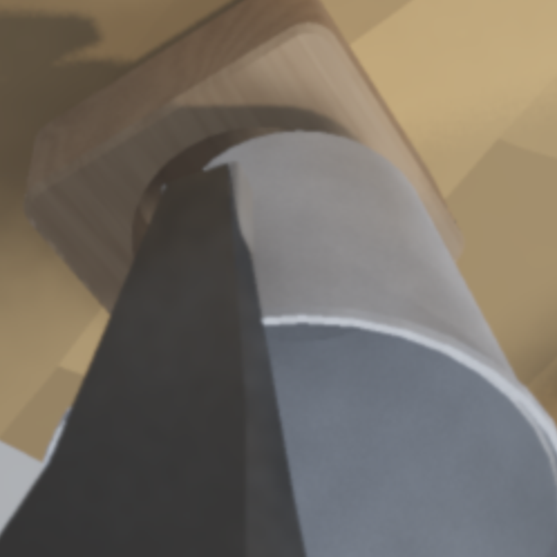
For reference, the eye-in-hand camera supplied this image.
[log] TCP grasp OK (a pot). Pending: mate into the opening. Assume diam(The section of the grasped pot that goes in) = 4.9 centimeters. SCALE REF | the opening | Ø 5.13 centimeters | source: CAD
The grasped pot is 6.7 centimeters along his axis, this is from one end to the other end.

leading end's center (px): (300,242)
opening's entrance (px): (255,237)
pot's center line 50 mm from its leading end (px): (303,435)
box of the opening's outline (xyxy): [131, 127, 376, 337]
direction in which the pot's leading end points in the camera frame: [0.05, -0.45, 0.89]
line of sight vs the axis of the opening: 33 degrees
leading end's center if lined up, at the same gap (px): (262,276)

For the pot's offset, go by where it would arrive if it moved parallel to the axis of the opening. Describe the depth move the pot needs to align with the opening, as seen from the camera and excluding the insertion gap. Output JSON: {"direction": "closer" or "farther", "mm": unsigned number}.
{"direction": "farther", "mm": 5.9}

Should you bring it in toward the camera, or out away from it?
Out away from it

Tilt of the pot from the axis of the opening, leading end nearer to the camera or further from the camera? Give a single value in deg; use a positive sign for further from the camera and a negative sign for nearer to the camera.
-1

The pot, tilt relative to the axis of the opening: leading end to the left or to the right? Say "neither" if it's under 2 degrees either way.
right

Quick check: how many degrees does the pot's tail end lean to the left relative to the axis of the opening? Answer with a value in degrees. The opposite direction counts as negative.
8

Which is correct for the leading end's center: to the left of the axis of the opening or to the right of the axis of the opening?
right
